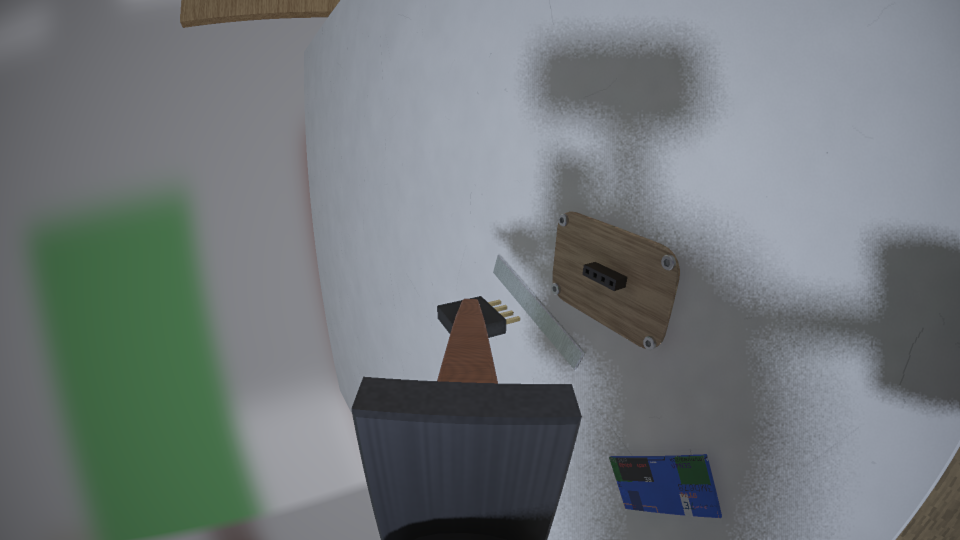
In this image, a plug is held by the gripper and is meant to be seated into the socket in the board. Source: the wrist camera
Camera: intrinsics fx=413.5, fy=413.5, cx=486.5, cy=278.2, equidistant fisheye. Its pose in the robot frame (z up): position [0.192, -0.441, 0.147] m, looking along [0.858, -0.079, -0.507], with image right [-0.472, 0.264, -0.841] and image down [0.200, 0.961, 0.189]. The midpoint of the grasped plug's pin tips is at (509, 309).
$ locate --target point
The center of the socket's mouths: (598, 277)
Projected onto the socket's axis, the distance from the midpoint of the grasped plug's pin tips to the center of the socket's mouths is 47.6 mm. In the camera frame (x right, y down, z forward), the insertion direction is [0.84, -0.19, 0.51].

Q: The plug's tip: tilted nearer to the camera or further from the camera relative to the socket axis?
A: nearer

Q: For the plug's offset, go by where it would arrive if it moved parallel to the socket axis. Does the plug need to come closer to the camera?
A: Yes.

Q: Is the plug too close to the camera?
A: No.

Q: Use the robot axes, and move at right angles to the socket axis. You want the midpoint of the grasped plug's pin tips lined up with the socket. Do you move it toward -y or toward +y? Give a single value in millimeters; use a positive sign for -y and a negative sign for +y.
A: 3.0

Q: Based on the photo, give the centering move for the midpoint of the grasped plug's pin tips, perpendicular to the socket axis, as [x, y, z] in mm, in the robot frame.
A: [-5.7, -3.0, 0.0]

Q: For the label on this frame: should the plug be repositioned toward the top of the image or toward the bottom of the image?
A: Top

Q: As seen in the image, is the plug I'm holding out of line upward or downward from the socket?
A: downward

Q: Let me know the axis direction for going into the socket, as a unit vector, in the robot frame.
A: [0.00, 0.00, -1.00]

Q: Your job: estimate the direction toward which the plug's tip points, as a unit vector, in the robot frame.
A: [-0.10, 0.03, -0.99]
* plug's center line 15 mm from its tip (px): (475, 318)
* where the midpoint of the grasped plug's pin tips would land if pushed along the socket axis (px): (592, 286)
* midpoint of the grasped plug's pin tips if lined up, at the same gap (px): (515, 300)
